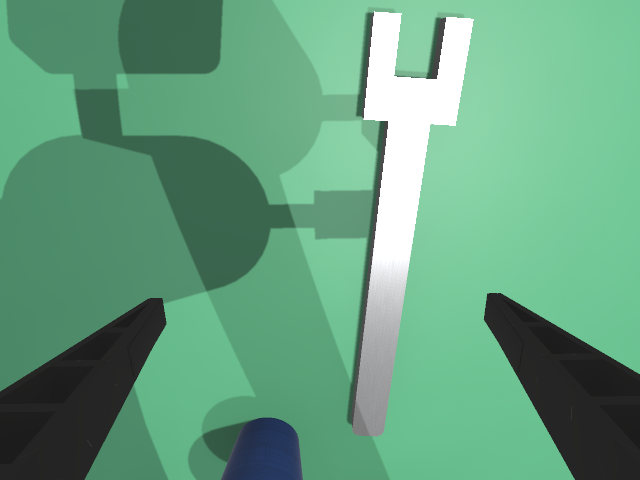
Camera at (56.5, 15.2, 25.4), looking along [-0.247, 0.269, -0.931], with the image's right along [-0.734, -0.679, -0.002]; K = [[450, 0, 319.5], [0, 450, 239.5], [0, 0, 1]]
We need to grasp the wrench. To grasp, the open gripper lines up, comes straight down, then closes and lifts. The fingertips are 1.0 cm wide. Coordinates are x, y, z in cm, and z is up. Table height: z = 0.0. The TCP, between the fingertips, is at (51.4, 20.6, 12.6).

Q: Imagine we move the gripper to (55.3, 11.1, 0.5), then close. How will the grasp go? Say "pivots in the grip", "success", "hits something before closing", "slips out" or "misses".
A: pivots in the grip

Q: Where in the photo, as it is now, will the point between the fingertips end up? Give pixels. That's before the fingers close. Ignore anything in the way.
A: (396, 15)

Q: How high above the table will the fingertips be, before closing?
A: 0.5 cm

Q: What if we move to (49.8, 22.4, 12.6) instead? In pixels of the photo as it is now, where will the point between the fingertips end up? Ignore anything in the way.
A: (320, 370)

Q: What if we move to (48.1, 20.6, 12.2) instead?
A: (393, 358)

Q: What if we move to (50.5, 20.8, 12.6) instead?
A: (339, 329)

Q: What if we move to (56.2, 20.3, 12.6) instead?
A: (212, 205)

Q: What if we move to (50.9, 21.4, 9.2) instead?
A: (318, 285)

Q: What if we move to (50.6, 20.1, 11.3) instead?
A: (350, 293)

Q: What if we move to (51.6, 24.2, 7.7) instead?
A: (264, 301)

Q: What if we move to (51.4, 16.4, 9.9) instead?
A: (404, 193)
